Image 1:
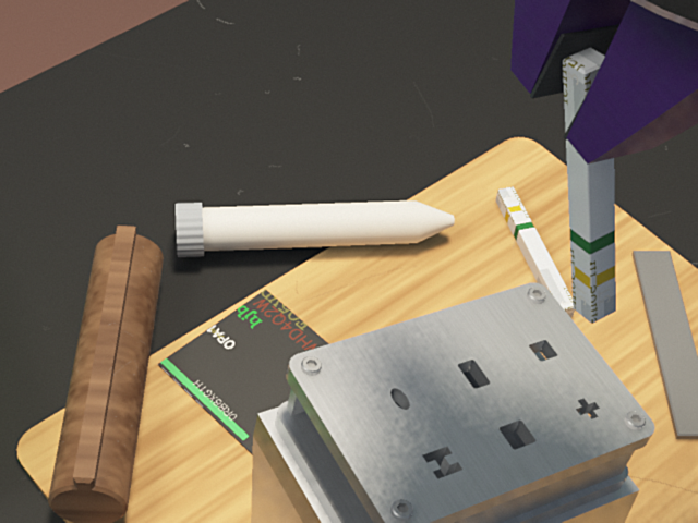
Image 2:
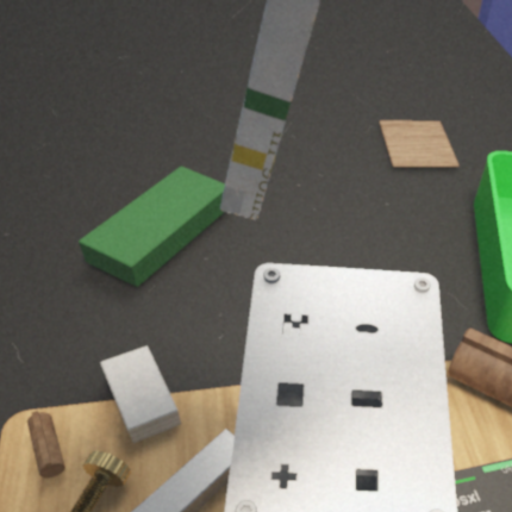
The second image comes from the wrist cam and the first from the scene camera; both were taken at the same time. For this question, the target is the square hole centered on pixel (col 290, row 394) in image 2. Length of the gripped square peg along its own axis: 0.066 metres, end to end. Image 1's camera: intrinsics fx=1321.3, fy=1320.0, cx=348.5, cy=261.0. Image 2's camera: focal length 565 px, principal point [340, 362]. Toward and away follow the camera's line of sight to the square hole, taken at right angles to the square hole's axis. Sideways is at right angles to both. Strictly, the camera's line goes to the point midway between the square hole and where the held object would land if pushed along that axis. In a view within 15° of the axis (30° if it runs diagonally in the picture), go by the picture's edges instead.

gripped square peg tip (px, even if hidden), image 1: [594, 310]
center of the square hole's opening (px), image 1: [517, 434]
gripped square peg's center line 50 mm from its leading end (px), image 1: [589, 126]
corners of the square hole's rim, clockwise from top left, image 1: [497, 427], [521, 419], [537, 441], [513, 450]
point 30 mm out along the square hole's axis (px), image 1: [550, 364]
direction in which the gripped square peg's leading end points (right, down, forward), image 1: [0.14, 0.77, 0.62]
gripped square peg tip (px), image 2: [239, 206]
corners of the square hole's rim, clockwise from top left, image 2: [277, 381], [304, 383], [303, 407], [275, 406]
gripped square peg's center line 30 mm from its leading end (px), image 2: [280, 47]
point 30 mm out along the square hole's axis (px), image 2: [289, 337]
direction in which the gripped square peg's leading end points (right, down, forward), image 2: [-0.34, 0.65, 0.68]
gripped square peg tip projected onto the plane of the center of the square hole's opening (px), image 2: [257, 370]
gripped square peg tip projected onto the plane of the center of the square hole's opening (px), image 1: [516, 472]
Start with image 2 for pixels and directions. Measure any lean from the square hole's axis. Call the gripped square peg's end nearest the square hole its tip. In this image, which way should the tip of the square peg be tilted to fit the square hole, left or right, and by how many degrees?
Right, 17 degrees
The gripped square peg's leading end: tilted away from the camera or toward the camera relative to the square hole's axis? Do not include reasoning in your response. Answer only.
toward
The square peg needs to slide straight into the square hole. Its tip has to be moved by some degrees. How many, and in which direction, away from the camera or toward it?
11 degrees, away from the camera.
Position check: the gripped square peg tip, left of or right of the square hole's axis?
left
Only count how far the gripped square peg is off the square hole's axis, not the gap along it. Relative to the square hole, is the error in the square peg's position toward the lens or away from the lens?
Away from the lens
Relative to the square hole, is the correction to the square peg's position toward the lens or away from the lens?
Toward the lens
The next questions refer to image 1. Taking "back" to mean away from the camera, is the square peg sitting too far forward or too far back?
too far forward
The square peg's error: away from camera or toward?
Toward the camera.
